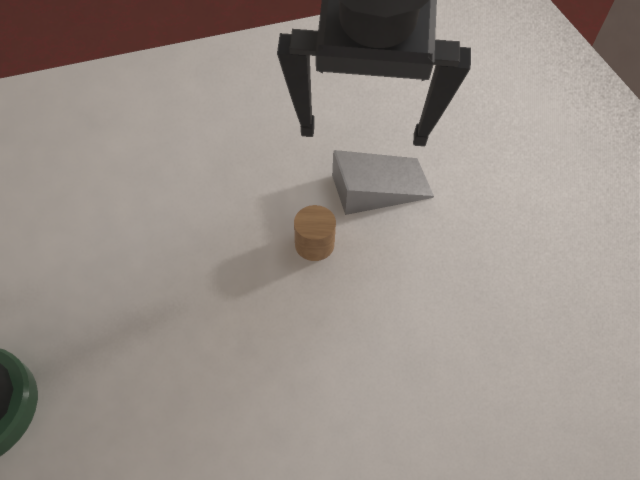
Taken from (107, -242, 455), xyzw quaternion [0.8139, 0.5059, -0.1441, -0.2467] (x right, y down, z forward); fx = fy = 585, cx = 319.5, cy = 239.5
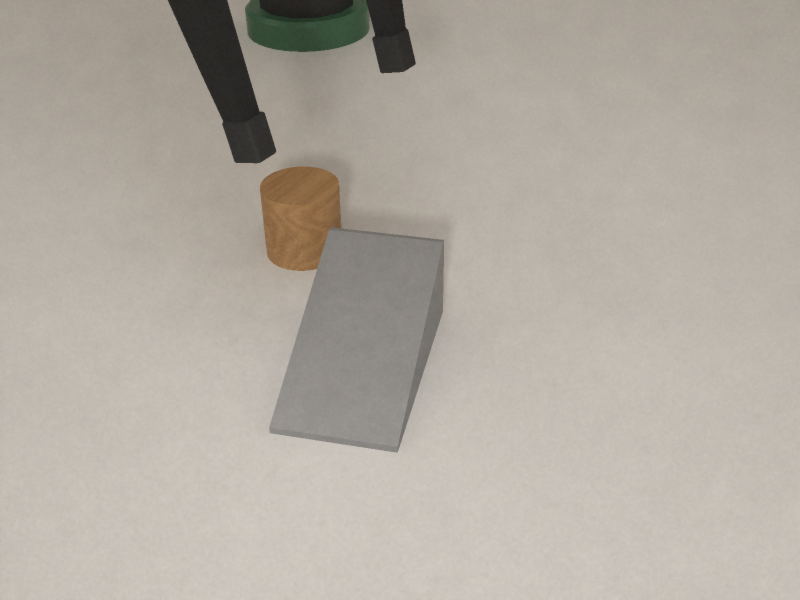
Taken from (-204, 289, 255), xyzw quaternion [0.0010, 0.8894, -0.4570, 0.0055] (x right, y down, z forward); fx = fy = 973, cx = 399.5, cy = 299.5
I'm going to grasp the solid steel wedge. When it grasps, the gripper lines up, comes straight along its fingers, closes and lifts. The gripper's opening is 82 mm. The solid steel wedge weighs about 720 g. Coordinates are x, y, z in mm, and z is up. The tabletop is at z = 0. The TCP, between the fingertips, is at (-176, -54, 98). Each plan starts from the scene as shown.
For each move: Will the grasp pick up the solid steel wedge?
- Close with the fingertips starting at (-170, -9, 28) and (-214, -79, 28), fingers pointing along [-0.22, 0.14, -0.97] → No
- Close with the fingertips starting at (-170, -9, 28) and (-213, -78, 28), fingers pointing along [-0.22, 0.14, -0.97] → No
